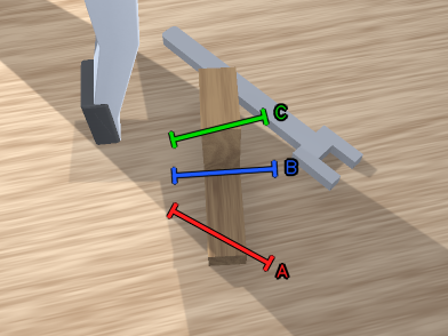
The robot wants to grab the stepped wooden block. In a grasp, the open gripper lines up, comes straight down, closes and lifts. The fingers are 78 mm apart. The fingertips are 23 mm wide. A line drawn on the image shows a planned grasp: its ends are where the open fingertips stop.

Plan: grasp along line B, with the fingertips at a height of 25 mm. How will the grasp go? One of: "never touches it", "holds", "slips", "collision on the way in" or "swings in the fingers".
holds
